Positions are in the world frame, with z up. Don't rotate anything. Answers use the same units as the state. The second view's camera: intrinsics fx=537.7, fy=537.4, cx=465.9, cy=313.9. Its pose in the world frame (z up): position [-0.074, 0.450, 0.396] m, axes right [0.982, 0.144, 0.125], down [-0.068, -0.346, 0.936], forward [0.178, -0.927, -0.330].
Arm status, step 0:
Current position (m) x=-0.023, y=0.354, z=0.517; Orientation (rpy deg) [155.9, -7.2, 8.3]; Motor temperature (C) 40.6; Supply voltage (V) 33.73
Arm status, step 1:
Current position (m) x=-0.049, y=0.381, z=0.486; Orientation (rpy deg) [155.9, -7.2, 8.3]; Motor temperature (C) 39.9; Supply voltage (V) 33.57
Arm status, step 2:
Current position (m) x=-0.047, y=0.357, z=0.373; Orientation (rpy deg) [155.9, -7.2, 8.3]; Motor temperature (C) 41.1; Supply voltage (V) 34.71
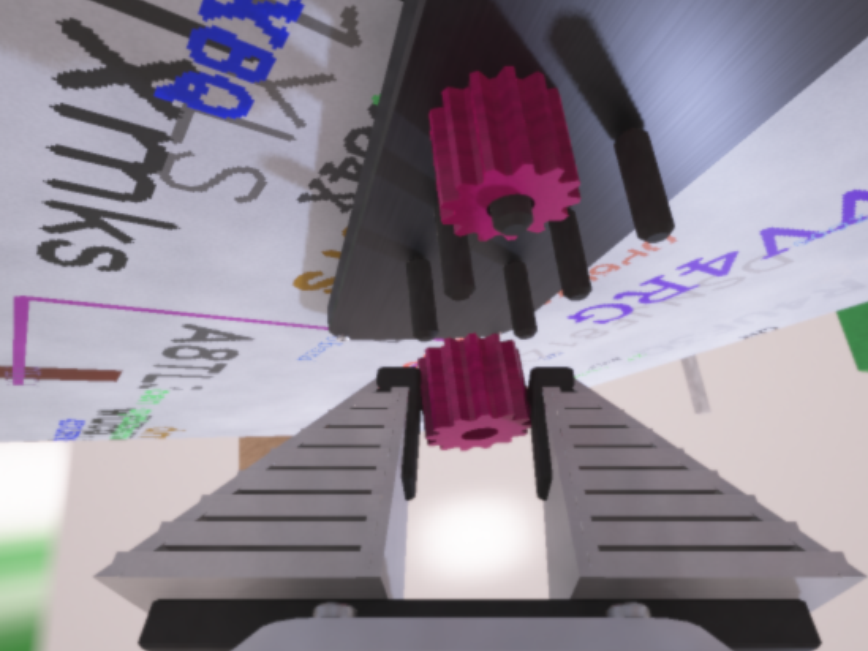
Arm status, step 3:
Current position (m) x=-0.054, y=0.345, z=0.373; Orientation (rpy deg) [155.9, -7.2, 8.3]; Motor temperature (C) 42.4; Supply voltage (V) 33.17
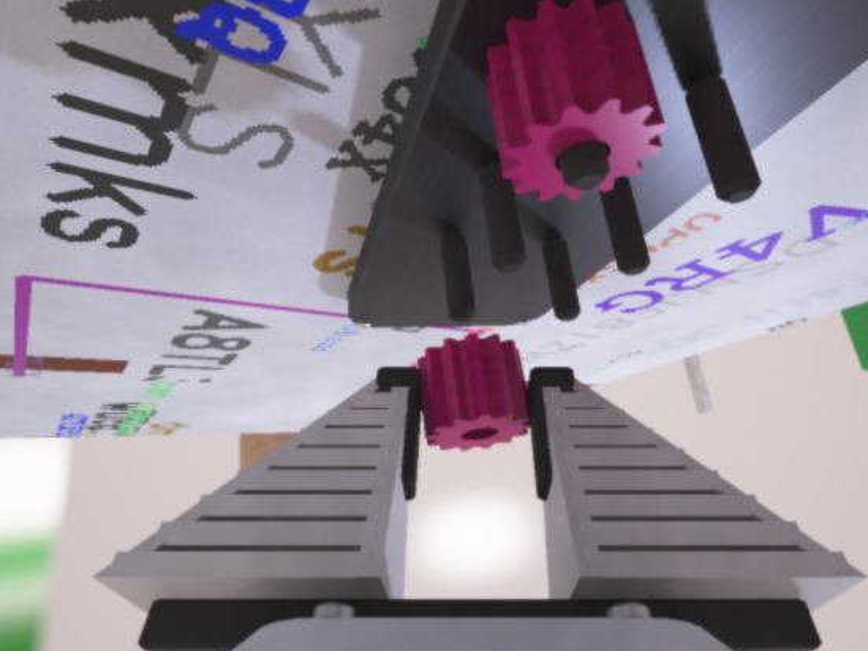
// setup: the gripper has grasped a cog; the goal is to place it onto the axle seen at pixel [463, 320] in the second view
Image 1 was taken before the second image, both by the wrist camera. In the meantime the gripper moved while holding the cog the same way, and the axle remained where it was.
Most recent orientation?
[155.9, -7.2, 8.3]
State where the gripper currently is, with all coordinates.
x=-0.054, y=0.345, z=0.373
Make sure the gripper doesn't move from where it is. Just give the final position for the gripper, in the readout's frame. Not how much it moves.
x=-0.054, y=0.345, z=0.373
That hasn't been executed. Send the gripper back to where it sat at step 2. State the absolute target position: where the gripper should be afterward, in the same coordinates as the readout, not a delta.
x=-0.047, y=0.357, z=0.373
